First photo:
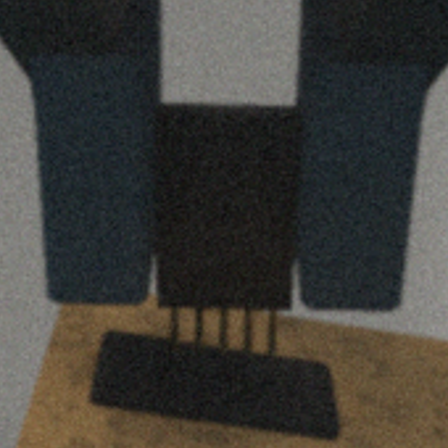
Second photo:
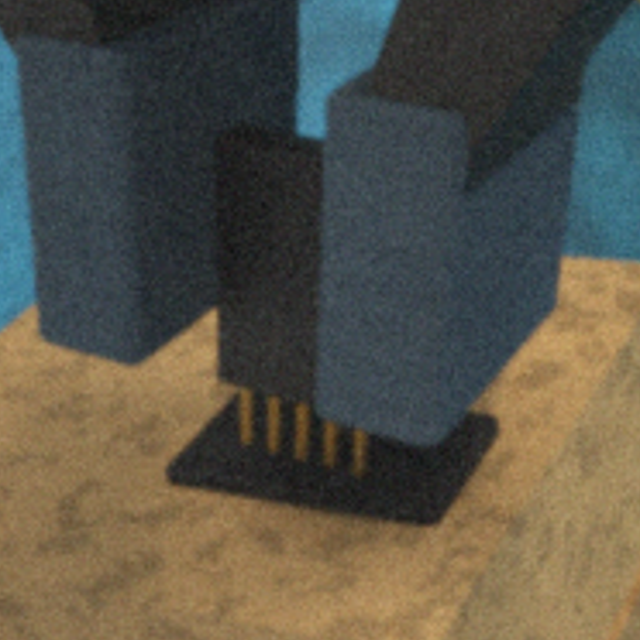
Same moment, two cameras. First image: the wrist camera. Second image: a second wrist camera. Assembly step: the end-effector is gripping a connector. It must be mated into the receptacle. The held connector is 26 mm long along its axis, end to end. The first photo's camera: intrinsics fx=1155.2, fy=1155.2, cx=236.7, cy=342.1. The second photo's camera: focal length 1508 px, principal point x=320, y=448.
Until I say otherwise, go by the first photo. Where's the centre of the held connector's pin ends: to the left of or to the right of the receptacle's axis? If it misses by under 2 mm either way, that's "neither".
neither
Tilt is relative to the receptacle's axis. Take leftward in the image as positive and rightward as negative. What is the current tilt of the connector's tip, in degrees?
-8°
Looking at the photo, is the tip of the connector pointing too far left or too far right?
It's pointing too far right.
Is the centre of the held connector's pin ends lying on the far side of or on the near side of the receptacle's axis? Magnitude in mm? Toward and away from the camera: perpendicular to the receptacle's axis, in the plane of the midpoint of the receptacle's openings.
Far side, 4 mm
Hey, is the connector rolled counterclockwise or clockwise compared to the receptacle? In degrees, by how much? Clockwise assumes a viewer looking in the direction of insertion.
0°
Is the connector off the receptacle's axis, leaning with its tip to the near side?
No
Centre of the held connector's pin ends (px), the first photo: x=223, y=350
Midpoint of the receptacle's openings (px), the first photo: x=217, y=375
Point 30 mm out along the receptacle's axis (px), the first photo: x=272, y=87
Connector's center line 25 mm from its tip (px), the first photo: x=228, y=123
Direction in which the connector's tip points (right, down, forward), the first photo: [-0.03, 0.85, 0.52]
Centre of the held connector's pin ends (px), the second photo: x=302, y=456
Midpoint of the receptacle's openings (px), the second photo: x=330, y=440
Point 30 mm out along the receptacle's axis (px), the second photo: x=269, y=95
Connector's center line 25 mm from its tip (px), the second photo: x=309, y=162
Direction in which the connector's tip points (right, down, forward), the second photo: [-0.03, 0.85, 0.52]
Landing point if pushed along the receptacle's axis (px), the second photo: x=304, y=466
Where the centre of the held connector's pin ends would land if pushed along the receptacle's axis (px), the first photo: x=221, y=358
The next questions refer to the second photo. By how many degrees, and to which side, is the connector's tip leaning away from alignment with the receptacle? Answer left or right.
10 degrees, left
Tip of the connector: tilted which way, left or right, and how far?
10° to the left
